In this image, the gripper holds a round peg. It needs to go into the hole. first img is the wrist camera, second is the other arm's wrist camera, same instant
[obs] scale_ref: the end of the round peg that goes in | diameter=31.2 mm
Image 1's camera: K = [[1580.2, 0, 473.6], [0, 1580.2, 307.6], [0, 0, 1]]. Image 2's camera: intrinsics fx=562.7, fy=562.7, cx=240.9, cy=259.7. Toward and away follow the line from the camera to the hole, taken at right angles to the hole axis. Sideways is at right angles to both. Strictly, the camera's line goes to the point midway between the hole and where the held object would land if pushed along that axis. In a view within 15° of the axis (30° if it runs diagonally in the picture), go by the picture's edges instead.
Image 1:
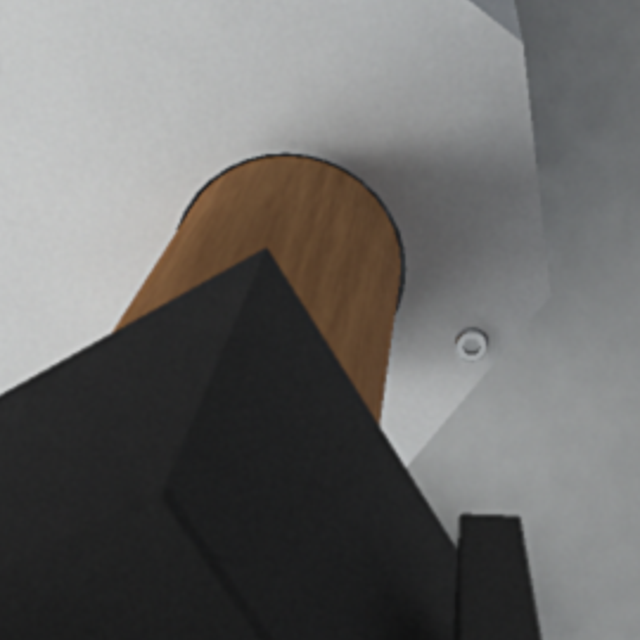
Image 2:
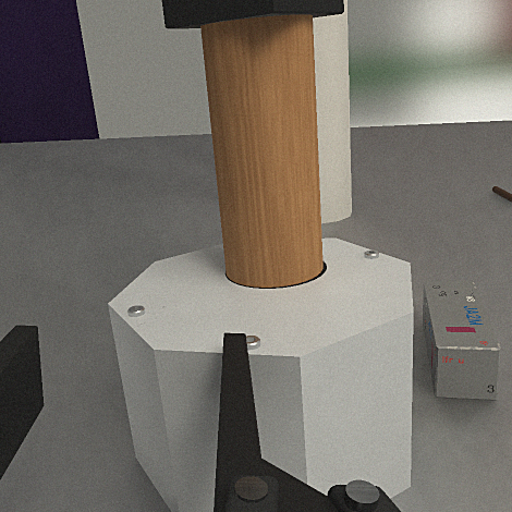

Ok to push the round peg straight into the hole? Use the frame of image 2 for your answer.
Yes. It's lined up and straight, so push it straight in.
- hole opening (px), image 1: (289, 267)
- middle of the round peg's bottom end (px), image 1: (289, 265)
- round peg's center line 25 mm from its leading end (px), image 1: (267, 323)
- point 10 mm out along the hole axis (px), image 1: (281, 289)
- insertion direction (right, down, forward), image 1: [0.00, -0.32, 0.95]
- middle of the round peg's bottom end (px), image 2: (274, 268)
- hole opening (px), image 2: (275, 268)
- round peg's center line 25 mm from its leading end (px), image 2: (268, 192)
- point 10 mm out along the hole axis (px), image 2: (273, 239)
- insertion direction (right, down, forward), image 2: [0.09, 0.94, 0.33]
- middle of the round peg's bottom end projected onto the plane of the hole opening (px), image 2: (274, 269)
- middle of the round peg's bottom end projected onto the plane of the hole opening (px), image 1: (289, 264)
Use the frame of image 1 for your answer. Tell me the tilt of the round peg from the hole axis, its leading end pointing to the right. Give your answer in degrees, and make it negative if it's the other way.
0
